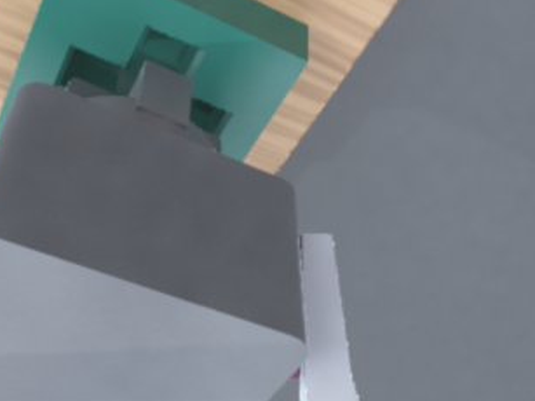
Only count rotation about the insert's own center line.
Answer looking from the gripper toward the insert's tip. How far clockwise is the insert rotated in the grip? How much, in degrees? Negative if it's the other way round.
+26
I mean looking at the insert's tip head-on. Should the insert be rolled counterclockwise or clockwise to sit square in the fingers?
clockwise
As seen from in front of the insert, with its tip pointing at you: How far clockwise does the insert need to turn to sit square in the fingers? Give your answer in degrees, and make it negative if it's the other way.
+26
